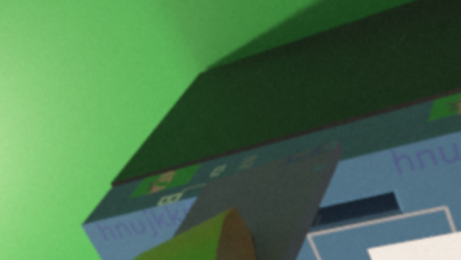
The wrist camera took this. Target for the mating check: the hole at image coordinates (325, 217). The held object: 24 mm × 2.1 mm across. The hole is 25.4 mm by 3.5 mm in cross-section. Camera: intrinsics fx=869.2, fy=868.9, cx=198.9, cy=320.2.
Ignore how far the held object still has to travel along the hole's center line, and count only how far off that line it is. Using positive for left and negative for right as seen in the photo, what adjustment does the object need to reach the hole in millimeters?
-11.5 mm

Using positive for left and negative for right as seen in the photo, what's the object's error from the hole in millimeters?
+11.5 mm

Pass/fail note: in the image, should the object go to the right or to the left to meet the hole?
To the right

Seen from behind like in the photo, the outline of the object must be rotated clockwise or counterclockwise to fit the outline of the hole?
clockwise

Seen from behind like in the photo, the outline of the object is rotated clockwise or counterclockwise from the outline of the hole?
counterclockwise

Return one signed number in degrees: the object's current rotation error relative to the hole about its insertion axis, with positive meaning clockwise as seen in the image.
-3.5

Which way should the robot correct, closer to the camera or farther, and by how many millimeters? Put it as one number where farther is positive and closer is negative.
+9.9 mm

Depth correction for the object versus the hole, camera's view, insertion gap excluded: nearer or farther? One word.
farther

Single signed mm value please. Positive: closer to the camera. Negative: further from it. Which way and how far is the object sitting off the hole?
9.9
